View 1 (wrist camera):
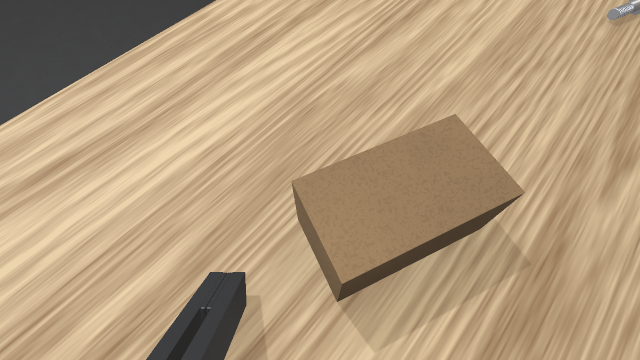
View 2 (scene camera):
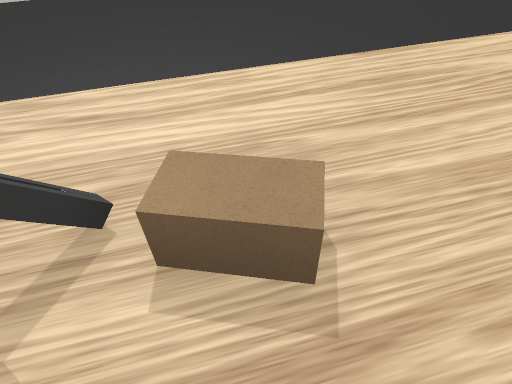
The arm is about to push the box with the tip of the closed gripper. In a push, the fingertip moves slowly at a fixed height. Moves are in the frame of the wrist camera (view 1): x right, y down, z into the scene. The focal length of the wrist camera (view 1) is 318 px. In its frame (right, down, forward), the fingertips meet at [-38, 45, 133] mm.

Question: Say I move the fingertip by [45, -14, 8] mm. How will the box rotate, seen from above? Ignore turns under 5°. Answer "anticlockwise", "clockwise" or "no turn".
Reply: no turn
